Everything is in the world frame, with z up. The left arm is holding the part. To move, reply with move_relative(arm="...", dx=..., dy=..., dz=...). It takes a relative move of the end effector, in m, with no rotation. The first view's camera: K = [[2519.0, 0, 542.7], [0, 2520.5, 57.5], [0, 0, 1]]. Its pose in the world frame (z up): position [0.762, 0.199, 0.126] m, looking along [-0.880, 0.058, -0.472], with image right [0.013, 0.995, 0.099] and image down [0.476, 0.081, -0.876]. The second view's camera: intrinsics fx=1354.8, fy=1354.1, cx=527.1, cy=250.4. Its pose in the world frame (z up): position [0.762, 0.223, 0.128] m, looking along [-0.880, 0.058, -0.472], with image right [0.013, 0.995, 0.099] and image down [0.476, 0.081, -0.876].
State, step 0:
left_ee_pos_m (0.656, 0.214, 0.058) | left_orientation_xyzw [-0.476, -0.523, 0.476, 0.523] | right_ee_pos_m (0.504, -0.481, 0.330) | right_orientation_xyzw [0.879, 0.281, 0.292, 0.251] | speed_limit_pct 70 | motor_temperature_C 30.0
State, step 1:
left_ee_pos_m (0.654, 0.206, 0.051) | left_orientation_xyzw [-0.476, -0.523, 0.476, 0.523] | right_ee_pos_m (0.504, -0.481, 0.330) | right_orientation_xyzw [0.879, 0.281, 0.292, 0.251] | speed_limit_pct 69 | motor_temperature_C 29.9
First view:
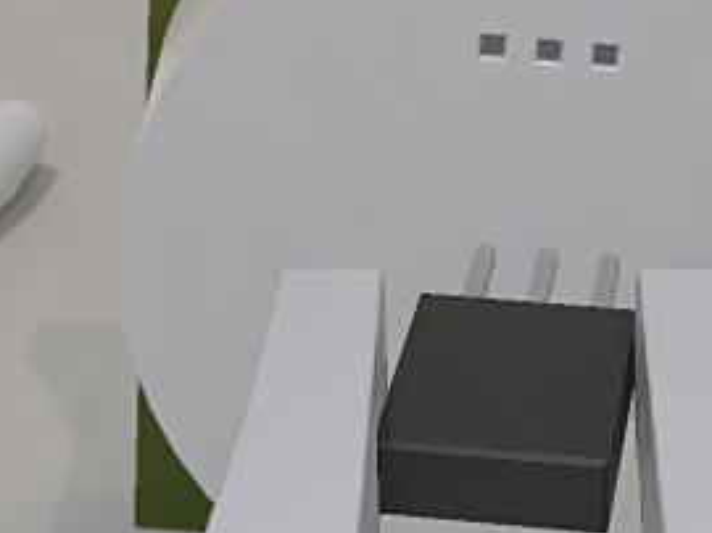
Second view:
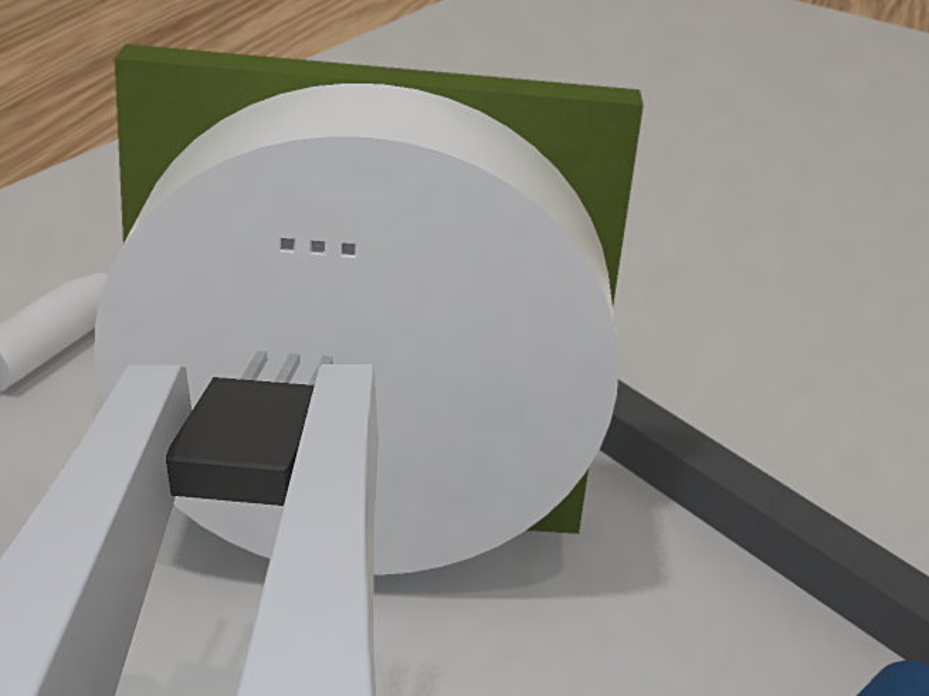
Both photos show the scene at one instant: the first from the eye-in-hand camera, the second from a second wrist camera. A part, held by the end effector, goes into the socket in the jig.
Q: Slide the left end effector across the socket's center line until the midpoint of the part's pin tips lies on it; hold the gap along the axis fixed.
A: move_relative(arm="left", dx=0.000, dy=0.000, dz=0.003)
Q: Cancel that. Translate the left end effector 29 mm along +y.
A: move_relative(arm="left", dx=0.000, dy=0.029, dz=0.000)
